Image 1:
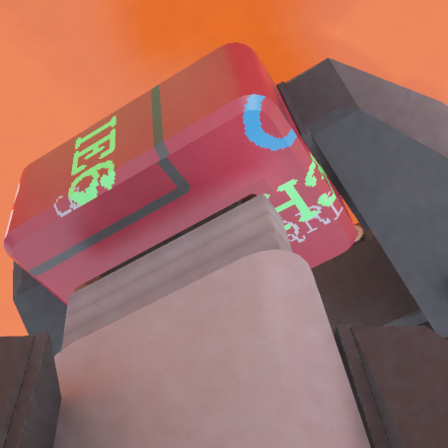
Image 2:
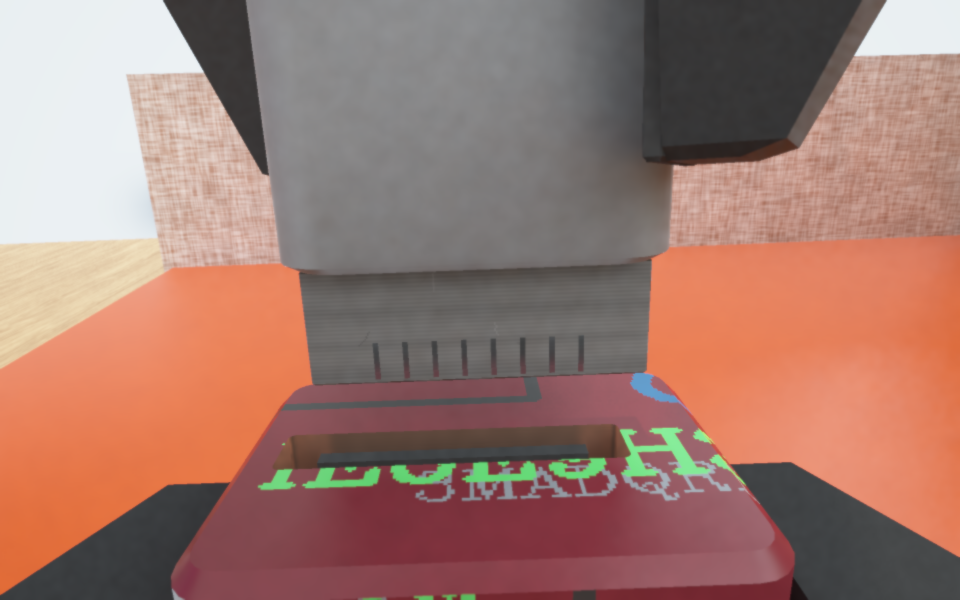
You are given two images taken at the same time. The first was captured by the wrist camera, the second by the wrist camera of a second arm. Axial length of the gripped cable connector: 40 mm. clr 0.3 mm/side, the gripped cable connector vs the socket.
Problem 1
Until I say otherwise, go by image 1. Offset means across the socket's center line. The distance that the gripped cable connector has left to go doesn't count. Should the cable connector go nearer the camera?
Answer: No

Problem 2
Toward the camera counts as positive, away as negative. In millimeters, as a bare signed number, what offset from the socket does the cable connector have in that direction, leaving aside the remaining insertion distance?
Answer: 5.0

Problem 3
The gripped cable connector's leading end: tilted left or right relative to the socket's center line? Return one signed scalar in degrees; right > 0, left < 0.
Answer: 0

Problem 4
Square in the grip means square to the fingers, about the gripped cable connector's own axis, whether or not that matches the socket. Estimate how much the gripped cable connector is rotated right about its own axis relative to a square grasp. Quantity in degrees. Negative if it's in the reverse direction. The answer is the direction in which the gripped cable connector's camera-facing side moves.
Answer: -31
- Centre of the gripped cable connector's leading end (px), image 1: (171, 257)
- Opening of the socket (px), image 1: (170, 255)
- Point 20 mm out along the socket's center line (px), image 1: (179, 375)
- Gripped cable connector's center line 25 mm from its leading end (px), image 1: (183, 438)
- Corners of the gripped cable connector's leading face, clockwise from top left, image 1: (67, 295), (263, 191), (282, 218), (91, 315)
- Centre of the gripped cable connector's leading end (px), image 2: (479, 368)
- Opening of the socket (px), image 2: (452, 445)
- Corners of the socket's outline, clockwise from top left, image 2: (290, 435), (616, 423), (633, 457), (270, 470)
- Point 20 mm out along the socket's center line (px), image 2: (442, 228)
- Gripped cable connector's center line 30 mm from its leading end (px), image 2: (466, 27)
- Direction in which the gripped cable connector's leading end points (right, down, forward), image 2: [0.03, 0.96, 0.28]
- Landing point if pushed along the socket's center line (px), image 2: (481, 422)
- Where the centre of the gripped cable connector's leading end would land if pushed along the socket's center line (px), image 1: (169, 229)
